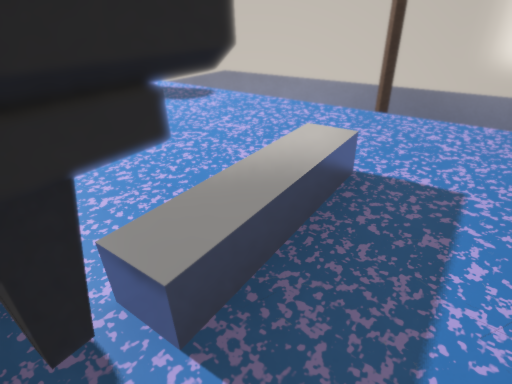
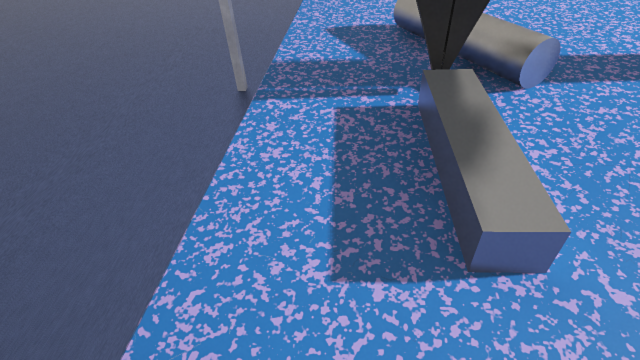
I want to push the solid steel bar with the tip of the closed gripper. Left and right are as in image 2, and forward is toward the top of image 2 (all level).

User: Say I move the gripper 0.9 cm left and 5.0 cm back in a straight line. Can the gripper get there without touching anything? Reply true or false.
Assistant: false
